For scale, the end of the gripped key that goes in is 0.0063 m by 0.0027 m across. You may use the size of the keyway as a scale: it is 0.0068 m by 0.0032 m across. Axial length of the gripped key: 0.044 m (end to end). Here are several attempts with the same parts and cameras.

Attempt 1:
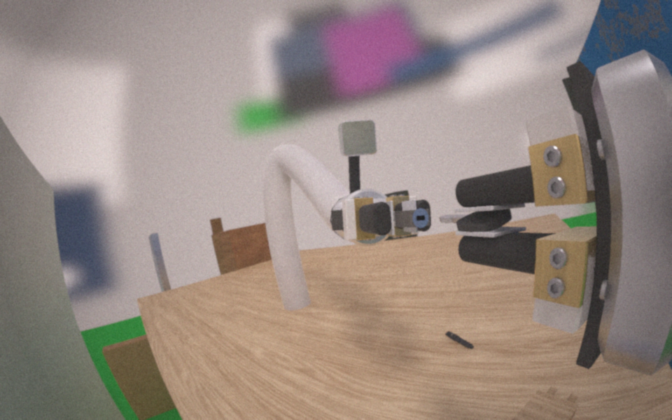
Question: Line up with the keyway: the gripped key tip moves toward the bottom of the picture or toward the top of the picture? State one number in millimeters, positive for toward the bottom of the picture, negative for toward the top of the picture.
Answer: -0.7

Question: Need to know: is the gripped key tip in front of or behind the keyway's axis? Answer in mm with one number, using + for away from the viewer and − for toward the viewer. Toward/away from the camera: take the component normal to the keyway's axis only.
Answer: -3.7

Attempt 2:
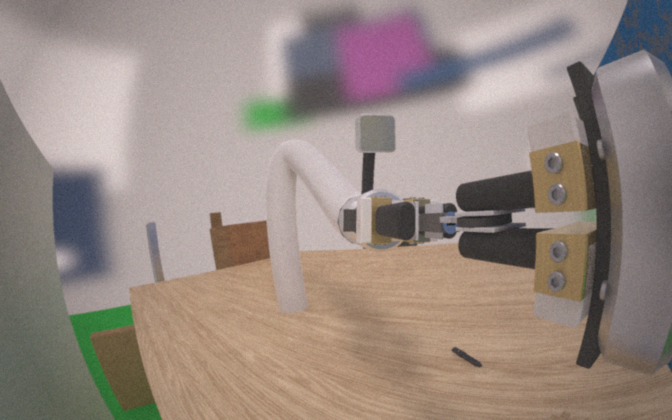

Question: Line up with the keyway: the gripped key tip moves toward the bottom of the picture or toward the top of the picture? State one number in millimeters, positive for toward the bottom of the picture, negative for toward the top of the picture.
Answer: +1.6

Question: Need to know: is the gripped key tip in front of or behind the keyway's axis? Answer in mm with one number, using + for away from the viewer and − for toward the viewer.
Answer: -8.9
